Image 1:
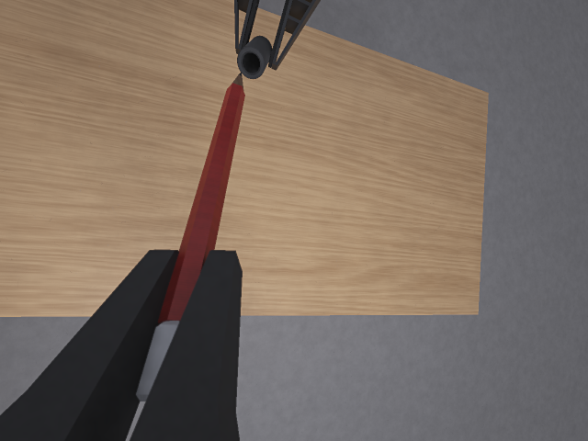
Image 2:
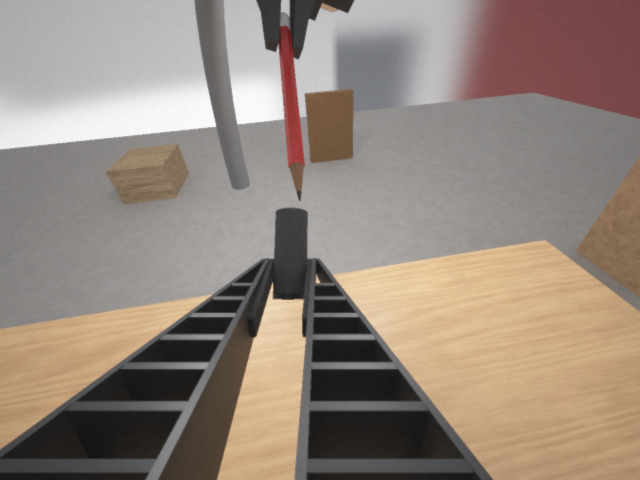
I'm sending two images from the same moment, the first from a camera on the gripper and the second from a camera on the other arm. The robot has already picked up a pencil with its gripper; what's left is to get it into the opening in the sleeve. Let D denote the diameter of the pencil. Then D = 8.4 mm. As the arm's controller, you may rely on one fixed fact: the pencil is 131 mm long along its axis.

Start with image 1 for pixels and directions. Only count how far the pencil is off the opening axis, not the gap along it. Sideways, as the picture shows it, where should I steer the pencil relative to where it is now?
Further right

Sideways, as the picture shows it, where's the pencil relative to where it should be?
Too far left

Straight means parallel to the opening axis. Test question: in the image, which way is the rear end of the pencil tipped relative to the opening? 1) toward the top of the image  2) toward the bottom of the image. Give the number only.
2

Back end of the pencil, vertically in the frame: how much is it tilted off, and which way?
10°, down

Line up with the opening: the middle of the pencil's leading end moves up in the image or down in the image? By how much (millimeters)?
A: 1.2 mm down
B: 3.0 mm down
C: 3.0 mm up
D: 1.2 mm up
C

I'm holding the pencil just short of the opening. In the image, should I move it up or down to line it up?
up

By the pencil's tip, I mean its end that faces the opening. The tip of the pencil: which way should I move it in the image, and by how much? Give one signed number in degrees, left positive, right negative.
-3°

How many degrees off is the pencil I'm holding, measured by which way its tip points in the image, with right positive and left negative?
-3°
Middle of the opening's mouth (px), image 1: (251, 63)
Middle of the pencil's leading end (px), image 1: (240, 73)
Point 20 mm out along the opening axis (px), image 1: (243, 73)
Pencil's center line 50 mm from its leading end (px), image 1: (225, 133)
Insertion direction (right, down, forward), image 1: [0.03, -0.70, 0.72]
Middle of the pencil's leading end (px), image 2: (299, 200)
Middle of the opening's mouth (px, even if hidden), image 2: (291, 211)
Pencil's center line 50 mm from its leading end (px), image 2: (292, 117)
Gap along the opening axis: 6.6 mm
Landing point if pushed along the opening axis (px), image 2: (299, 214)
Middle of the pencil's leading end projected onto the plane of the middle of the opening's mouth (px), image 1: (243, 70)

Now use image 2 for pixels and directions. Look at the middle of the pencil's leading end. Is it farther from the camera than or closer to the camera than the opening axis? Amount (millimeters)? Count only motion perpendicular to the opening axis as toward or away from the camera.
Farther, 4.0 mm

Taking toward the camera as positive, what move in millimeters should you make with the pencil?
4.0 mm
